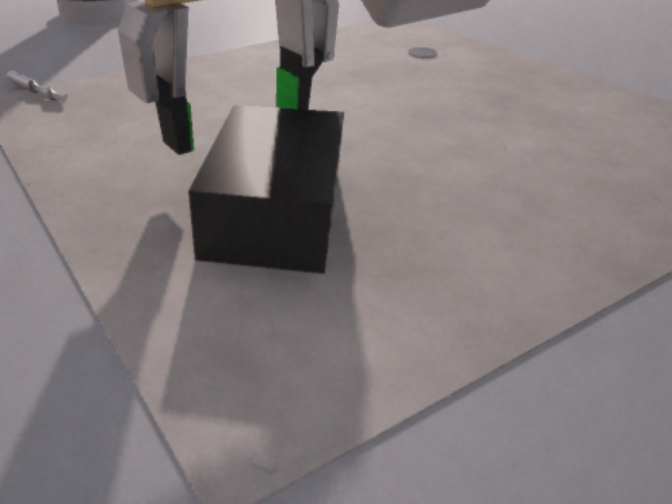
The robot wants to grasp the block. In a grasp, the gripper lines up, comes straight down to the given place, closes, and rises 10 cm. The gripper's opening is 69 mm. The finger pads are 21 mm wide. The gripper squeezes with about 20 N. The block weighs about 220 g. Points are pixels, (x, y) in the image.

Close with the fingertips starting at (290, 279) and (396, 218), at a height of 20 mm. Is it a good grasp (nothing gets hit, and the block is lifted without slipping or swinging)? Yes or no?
No
